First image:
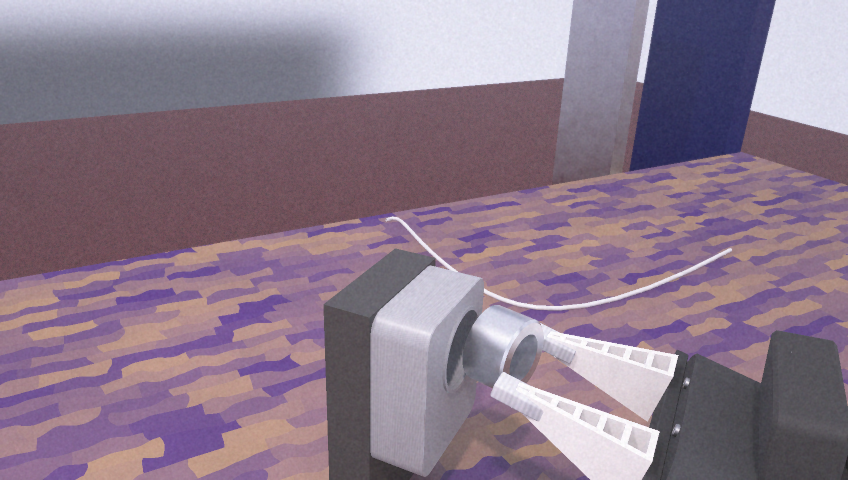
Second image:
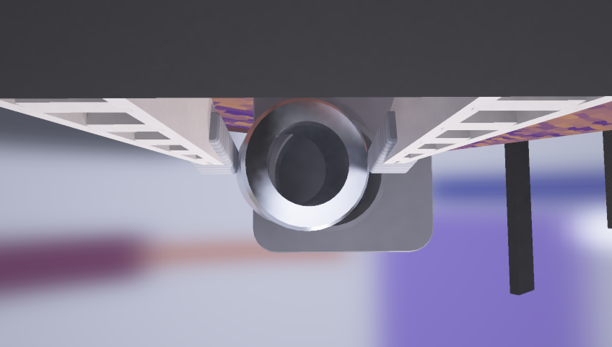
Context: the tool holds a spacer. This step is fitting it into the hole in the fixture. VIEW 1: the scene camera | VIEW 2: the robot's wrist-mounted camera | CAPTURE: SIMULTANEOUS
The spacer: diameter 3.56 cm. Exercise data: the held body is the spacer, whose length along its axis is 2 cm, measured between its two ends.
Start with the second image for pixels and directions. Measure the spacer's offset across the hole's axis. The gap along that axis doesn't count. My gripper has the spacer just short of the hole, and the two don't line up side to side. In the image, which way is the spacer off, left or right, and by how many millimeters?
Left, 12 mm
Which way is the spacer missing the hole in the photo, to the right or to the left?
It's missing it to the left.
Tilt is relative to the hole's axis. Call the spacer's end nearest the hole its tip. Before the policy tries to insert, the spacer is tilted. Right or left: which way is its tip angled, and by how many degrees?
Left, 14.5 degrees
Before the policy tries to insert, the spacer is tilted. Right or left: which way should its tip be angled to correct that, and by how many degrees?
Right, 14.5 degrees
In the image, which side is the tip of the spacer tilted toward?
Left
